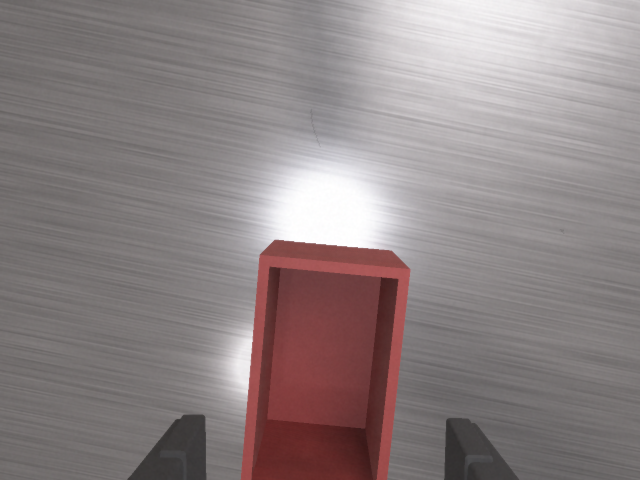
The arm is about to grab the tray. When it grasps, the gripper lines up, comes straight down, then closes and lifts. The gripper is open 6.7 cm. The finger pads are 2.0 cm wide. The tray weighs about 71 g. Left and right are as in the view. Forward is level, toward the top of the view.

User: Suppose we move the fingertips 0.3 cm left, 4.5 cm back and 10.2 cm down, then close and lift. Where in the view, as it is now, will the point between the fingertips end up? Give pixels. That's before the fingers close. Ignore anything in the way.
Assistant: [319, 441]

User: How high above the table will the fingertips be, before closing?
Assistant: 1.1 cm

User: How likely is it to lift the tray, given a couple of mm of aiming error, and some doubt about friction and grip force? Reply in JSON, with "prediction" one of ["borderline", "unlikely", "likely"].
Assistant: {"prediction": "likely"}
